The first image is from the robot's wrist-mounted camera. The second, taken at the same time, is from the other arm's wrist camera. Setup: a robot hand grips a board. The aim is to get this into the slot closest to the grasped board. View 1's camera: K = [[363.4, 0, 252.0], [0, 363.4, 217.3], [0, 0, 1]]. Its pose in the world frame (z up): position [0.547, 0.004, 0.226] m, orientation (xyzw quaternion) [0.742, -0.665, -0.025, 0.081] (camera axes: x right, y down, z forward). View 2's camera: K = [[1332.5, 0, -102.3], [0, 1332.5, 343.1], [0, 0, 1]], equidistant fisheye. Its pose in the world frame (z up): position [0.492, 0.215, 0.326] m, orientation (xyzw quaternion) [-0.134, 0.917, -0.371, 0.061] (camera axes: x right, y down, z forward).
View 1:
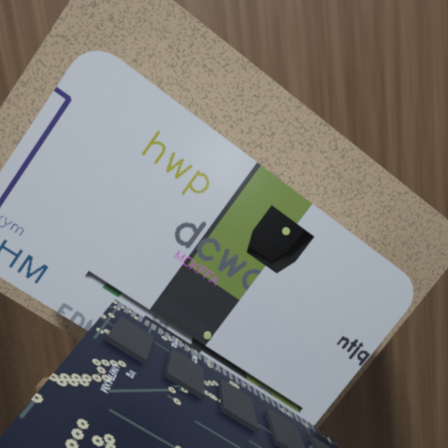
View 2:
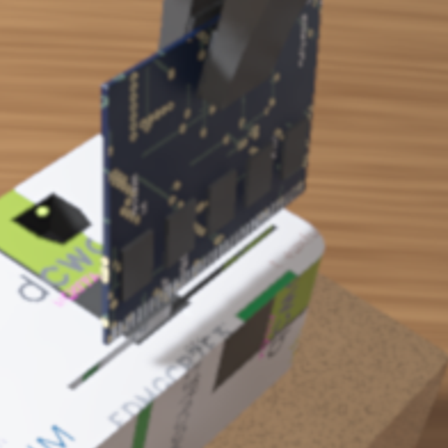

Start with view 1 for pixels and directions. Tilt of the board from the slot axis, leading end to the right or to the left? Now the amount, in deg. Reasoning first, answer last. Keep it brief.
Leading end at [228, 374]
20 mm back along its center line: [235, 419]
If it were straight, that would be at [228, 428]
The difference has a component of 6.3 px to the right
At about 4.66 px/mm, that's 6.3 / 4.66 = 1.4 mm
Its back end leans asin(1.4 / 20) = 4° that way, so its leading end points to the left
Answer: Left, 4 deg

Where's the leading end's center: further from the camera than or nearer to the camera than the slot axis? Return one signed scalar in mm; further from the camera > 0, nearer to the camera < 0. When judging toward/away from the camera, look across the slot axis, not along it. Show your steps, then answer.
View 1: leading end at [228, 374], slot at [199, 345]
View 2: leading end at [211, 262], slot at [181, 301]
Let g be the gap along the axis, d the offset away from view 1's camera, and s the offset to the right in view 1
s ≈ 8.3 mm
In view 1 it looks 6.4 mm out along the axis: 0.47 g + 0.88 d - 0.07 s = 6.4
In view 2 it looks 9.4 mm out along the axis: 0.73 g + 0.02 d + 0.68 s = 9.4
Solving: g = 5.0 mm, d = 5.3 mm
Answer: +5.3
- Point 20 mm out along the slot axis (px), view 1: [193, 390]
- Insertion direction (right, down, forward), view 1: [-0.07, -0.15, 0.99]
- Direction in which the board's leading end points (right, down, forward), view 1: [-0.14, -0.06, 0.99]
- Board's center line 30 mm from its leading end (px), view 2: [218, 144]
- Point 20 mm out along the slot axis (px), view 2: [194, 230]
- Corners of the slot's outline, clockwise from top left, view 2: [69, 383], [269, 225], [276, 229], [76, 388]
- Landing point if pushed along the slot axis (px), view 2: [208, 279]
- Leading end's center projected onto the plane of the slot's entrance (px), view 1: [228, 364]
